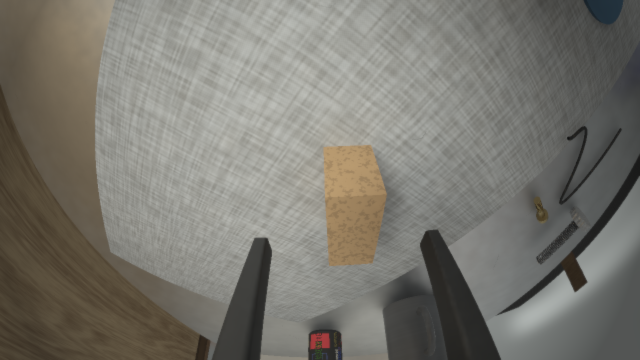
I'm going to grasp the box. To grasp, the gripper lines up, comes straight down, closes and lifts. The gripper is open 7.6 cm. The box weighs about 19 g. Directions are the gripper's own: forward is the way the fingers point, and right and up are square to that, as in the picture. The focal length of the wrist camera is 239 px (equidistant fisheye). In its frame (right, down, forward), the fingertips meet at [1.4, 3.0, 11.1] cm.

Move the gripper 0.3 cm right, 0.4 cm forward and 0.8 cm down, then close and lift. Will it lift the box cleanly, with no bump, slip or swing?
No.

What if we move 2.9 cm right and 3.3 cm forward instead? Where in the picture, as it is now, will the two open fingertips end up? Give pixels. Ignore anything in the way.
[327, 196] and [448, 191]

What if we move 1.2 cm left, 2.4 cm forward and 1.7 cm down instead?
[261, 229] and [385, 225]
